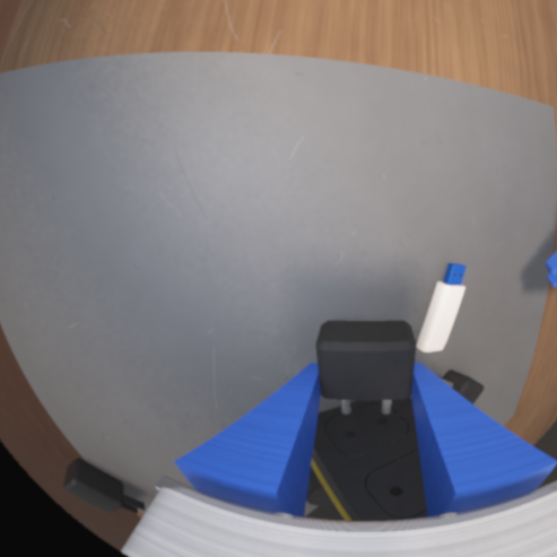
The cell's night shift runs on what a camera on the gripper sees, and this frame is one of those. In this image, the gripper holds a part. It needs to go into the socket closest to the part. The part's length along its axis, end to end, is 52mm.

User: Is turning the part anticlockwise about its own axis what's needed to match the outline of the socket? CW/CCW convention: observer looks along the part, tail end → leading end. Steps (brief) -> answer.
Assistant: Across its leading end, its midline runs from (341, 411) to (390, 411)
Matched to the socket, that would run from (344, 419) to (386, 403)
So it's rolled about 29° clockwise
Final answer: Yes
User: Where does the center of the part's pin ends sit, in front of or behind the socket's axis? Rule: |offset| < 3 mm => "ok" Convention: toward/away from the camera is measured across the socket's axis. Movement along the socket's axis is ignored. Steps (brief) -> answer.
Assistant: Leading end at (366, 412), socket at (366, 427)
Gap along the axis ≈ 13.9 mm
Pushed straight in, it lands at (366, 427)
Its miss has a component of 0.0 px away from the viewer
Scale that way ≈ 1.38 px/mm
Offset = 0.0 / 1.38 = 0.0 mm
Final answer: ok
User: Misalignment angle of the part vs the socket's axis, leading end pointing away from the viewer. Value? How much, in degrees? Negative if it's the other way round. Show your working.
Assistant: If it were straight, the part would be seen about 40° from end-on
It's seen about 40° from end-on
Its tail end leans 40 - 40 = 0°
Final answer: 0
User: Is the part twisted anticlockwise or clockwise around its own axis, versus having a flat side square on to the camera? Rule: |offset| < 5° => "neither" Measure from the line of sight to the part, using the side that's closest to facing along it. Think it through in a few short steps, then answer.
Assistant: Across its leading end, its midline runs from (341, 411) to (390, 411)
Square to the camera, that would run from (341, 411) to (390, 411)
So it's rolled about 0°
Final answer: neither
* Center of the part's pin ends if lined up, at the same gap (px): (366, 412)
